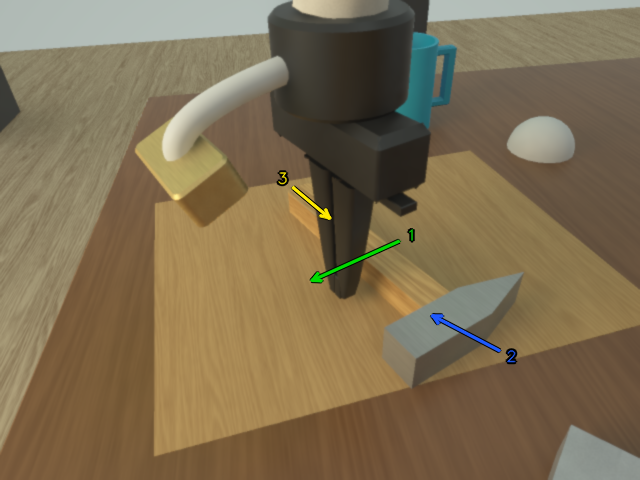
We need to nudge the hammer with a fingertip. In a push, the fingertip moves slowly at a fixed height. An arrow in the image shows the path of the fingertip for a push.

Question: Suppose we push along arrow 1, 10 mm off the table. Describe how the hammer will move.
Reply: It slides, and turns counterclockwise by about 40° (seen from above).
